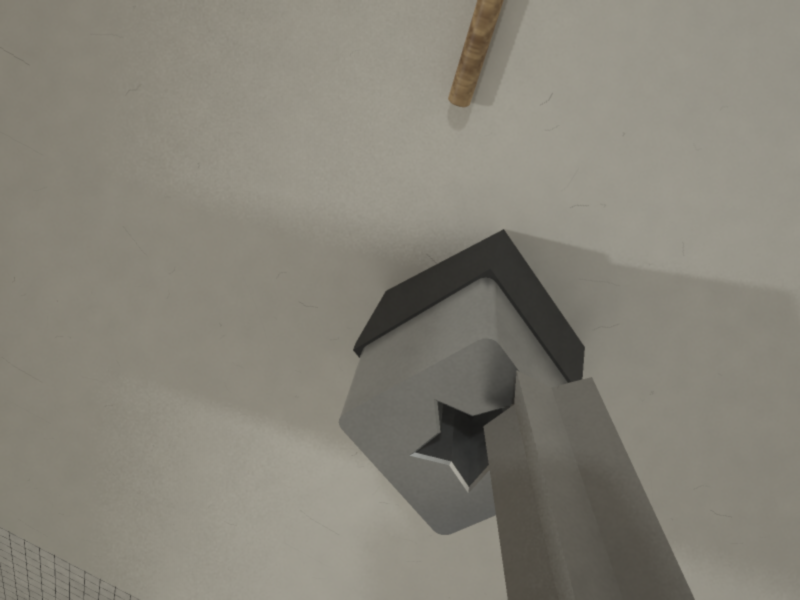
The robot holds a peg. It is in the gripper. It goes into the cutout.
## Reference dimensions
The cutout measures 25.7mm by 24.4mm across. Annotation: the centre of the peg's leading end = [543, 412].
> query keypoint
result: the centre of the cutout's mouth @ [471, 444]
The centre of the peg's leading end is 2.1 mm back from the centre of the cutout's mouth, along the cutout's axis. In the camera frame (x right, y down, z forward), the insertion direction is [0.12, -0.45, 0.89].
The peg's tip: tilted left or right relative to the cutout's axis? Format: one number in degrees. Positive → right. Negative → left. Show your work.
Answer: Tip at [543, 412]
30 mm back along its center line: [576, 520]
If it were straight, that would be at [560, 523]
The difference has a component of 15.6 px right
At about 6.22 px/mm, that's 15.6 / 6.22 = 2.5 mm
Its back end leans asin(2.5 / 30) = 5° that way, so its tip points left
Final answer: -5
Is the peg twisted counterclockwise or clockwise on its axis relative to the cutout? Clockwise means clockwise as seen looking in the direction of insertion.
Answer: Clockwise
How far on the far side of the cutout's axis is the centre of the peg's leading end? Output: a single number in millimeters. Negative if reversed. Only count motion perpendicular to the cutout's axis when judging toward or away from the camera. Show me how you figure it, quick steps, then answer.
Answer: Tip at [543, 412], cutout at [471, 444]
Gap along the axis ≈ 2.1 mm
Pushed straight in, it lands at [543, 406]
Its miss has a component of 36.1 px toward the camera
Scale that way ≈ 3.64 px/mm
Offset = 36.1 / 3.64 = 9.9 mm
Final answer: -9.9
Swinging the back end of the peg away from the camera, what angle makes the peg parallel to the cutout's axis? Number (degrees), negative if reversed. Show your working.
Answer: Tip at [543, 412]
30 mm back along its center line: [576, 520]
If it were straight, that would be at [560, 523]
The difference has a component of 2.6 px toward the camera
At about 4.4 px/mm, that's 2.6 / 4.4 = 0.6 mm
Its back end leans asin(0.6 / 30) = 1° that way, so its tip points away from the camera
Final answer: +1
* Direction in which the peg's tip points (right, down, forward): [0.04, -0.42, 0.90]
